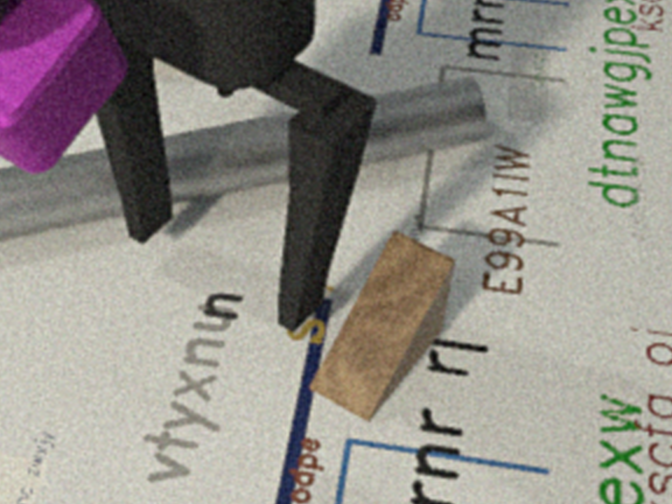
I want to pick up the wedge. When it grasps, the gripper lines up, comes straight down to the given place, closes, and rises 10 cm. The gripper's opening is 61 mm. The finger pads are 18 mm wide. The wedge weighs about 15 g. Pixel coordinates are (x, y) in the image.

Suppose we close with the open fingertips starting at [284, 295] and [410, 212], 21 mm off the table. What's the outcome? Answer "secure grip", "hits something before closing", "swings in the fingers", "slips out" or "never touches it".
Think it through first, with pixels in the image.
Way in: clear.
Between the pads: nothing. They close 4 mm to the side of it.
Answer: never touches it
